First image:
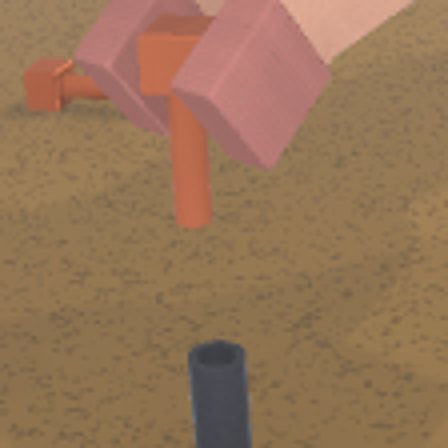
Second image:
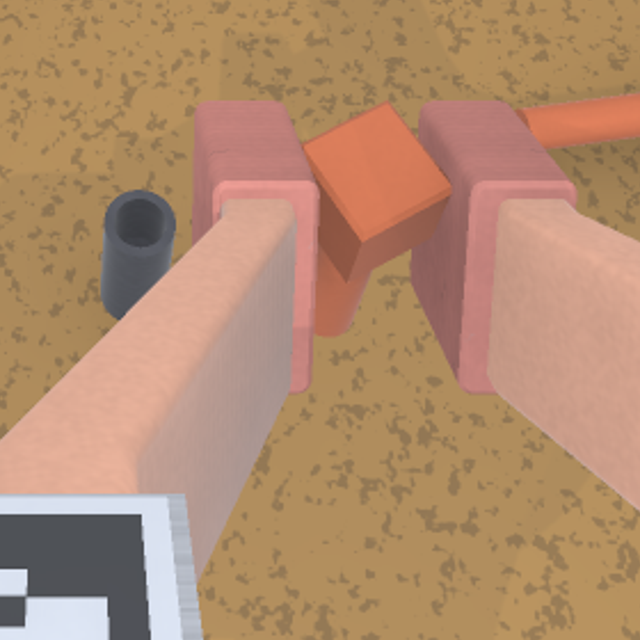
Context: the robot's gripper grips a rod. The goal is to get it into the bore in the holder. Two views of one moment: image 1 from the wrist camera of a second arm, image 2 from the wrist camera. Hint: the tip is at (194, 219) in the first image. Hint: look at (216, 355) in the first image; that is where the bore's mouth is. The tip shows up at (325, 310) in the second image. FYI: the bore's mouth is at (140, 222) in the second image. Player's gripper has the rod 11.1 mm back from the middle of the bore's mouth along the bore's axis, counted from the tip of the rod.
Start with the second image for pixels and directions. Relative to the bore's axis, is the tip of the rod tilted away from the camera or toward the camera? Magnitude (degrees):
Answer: Away, 0.1 deg
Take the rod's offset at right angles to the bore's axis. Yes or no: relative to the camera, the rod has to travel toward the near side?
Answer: No
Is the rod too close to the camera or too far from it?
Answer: Too close
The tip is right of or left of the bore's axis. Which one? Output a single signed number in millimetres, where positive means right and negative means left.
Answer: 22.9
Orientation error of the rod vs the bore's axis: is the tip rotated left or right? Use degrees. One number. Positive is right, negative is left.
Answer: 0.3
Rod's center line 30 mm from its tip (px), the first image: (182, 43)
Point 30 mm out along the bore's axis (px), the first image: (203, 172)
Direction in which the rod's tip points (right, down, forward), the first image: [0.01, 0.90, 0.44]
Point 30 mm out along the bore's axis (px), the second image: (152, 96)
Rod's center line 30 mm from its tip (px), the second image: (371, 181)
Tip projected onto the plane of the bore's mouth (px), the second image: (311, 348)
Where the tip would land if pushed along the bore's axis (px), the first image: (198, 279)
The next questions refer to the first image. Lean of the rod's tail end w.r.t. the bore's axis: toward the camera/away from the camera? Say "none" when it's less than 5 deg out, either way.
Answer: none
